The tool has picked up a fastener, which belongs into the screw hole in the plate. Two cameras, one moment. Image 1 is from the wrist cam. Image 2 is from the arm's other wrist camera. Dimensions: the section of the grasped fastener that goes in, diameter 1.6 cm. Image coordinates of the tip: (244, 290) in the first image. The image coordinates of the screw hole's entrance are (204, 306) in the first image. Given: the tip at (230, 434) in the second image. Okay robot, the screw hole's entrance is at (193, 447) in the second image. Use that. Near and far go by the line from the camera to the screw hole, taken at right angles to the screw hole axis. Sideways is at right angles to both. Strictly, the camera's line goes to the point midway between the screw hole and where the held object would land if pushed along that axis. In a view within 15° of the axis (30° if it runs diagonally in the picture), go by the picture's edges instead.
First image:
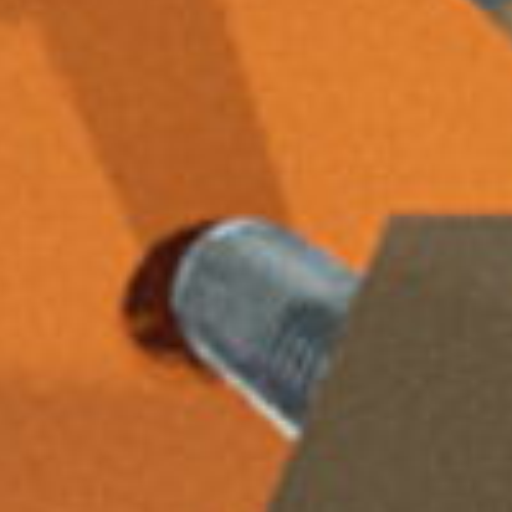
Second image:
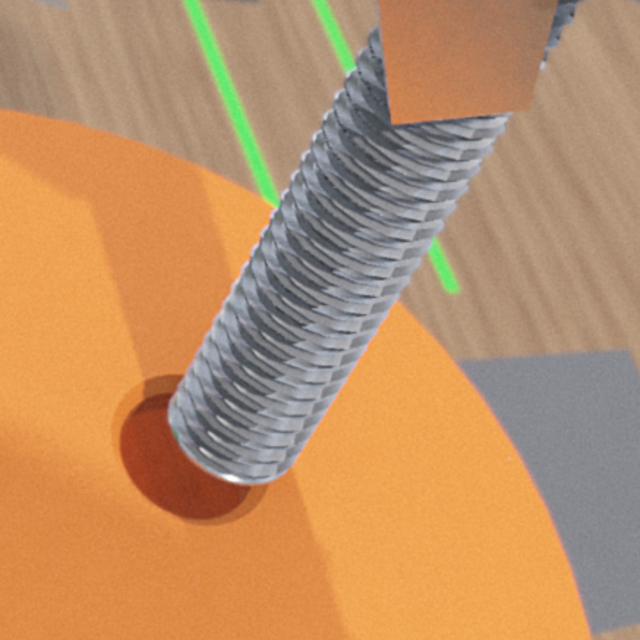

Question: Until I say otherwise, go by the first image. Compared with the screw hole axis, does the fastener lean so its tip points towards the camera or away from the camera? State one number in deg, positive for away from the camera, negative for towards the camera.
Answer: 9
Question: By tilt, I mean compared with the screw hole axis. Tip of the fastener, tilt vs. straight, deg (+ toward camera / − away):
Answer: -9°
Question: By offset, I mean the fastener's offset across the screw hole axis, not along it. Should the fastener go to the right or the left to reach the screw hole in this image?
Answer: The left
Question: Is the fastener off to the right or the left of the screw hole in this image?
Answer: The right
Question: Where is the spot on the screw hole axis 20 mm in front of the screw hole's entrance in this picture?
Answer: (280, 398)
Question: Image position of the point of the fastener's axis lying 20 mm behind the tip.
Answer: (319, 347)
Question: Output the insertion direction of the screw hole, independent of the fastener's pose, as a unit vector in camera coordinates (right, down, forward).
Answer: [-0.50, -0.51, 0.70]
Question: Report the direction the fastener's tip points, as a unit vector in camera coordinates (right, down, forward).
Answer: [-0.49, -0.36, 0.80]
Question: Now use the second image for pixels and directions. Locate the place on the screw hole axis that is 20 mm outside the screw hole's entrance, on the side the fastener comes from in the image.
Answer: (268, 351)
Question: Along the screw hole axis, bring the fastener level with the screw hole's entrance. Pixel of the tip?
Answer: (225, 441)
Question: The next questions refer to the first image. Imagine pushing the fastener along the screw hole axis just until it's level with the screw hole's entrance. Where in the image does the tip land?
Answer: (239, 284)
